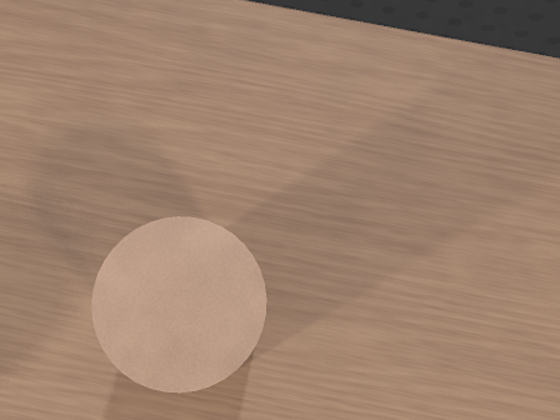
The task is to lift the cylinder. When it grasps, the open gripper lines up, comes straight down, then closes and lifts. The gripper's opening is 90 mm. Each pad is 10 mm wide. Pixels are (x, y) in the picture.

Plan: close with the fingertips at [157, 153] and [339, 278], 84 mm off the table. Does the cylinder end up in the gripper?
No
